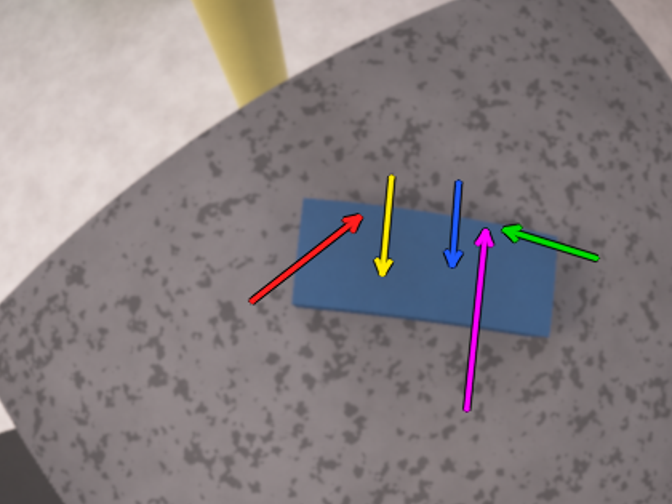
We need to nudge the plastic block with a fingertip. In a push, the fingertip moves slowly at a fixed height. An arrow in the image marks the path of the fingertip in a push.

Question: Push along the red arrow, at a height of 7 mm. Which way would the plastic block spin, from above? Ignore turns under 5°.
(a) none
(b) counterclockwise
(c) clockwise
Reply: c
